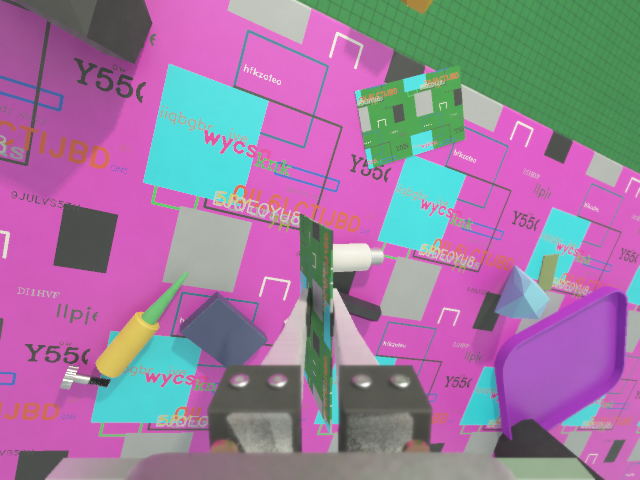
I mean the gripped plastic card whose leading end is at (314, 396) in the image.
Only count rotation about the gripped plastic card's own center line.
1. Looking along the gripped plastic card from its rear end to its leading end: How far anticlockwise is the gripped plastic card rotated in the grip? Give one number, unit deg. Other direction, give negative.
16
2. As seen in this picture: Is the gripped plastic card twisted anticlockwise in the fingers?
yes
